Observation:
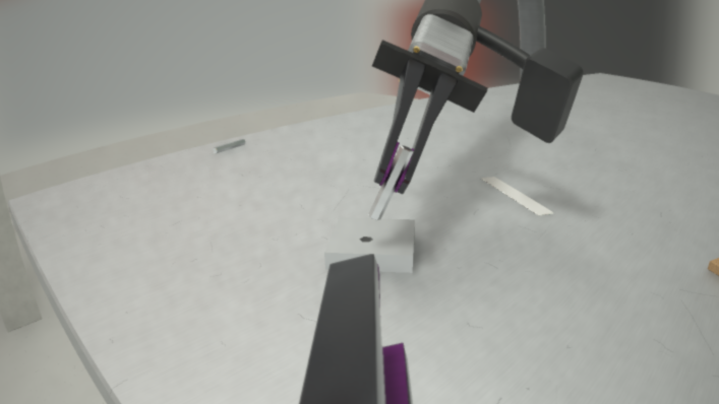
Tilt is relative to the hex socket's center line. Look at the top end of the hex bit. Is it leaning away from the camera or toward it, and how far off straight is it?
Toward the camera, 2.8 degrees

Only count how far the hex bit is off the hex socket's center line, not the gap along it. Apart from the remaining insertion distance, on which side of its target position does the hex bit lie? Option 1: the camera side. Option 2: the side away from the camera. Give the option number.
1

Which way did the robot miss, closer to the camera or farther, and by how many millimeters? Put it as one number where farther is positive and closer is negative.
-8.2 mm

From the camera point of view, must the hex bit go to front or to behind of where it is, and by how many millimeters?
To behind, 8.2 mm

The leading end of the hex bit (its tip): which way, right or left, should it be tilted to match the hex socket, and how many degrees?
Right, 23.8°

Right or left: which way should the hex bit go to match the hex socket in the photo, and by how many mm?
Left, 5.1 mm

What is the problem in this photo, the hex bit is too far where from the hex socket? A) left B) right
B

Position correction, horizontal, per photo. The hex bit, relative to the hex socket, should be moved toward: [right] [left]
Left
